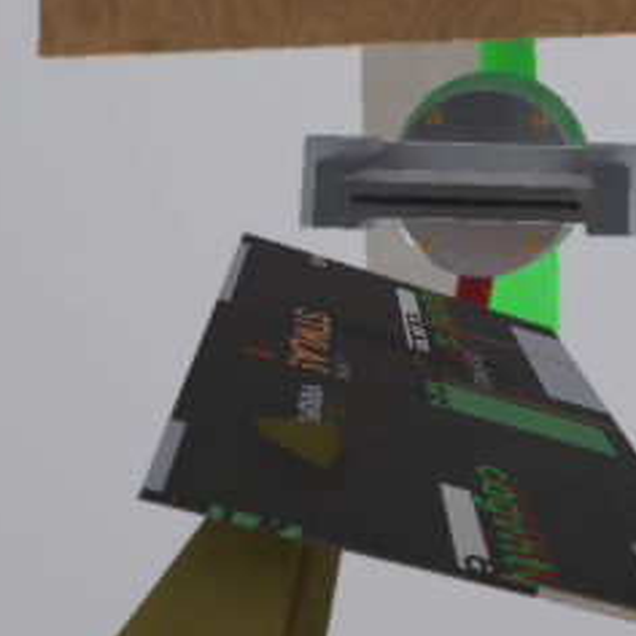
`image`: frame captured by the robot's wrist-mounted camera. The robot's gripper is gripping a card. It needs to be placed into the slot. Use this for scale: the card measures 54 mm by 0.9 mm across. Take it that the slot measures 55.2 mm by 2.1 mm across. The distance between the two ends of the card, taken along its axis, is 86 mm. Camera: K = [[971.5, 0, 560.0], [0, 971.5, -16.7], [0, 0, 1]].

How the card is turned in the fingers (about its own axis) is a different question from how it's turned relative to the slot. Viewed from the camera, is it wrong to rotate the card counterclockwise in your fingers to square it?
No
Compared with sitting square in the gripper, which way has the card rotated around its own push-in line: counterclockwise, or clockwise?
It has rotated clockwise, by 19 degrees.
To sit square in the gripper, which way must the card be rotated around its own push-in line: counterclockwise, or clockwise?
It must be rotated counterclockwise, by 19 degrees.
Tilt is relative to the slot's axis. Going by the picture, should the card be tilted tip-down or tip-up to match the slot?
tip-down
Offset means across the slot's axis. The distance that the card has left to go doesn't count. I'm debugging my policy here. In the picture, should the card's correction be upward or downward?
Upward
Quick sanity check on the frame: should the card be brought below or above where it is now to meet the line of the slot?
Above
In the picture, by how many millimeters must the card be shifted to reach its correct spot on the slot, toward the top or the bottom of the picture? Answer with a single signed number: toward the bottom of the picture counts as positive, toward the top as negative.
-6.2 mm
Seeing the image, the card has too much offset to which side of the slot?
The left
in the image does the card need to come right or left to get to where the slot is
right
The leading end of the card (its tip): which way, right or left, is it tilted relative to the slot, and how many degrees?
Left, 12°
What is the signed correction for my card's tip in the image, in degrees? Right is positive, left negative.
12°
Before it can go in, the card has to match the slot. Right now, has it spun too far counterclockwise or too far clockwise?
clockwise
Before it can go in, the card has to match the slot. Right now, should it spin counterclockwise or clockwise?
counterclockwise
